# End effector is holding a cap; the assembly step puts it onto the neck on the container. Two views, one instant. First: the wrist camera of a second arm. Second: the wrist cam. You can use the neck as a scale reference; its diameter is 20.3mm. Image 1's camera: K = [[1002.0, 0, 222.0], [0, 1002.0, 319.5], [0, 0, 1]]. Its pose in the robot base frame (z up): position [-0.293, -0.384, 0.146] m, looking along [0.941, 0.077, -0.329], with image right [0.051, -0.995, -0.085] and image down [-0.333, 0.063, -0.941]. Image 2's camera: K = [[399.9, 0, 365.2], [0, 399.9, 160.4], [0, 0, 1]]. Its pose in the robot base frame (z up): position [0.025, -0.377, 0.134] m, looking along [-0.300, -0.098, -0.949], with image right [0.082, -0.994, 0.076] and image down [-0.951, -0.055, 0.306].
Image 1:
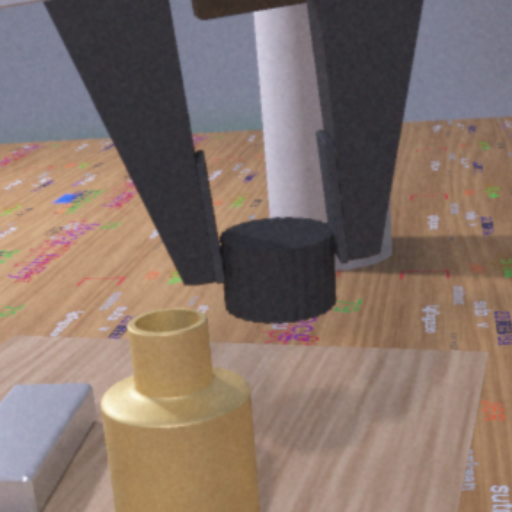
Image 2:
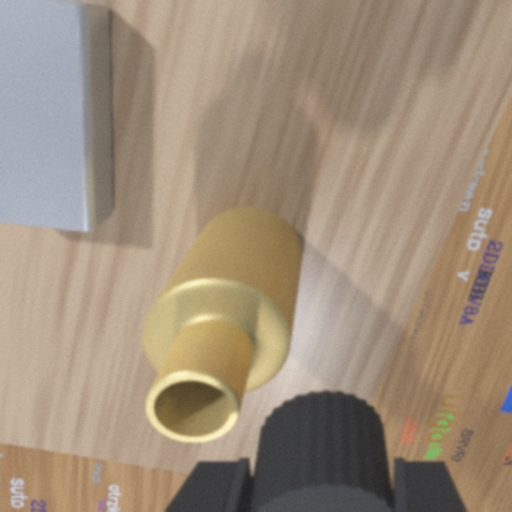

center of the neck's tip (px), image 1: [167, 320]
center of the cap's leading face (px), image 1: [280, 303]
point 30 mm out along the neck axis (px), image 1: [154, 203]
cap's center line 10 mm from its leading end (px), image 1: [278, 264]
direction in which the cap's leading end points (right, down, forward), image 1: [0.07, 0.93, 0.37]
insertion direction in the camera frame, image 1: [0.09, 0.94, 0.33]
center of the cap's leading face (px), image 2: [322, 435]
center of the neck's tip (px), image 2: [192, 409]
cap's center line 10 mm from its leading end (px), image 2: [321, 485]
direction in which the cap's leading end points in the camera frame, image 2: [-0.09, -0.35, 0.93]
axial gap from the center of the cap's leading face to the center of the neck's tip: 3.8 mm
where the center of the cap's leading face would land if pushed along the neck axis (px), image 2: [322, 419]
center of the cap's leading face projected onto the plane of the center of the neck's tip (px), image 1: [281, 317]

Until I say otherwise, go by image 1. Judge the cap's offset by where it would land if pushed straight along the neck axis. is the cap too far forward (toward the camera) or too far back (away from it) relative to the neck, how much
too far forward, 5.6 mm

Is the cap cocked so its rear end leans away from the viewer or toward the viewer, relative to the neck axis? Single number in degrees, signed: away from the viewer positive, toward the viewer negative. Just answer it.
-3

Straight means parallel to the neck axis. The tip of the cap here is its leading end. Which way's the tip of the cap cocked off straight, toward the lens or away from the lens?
Away
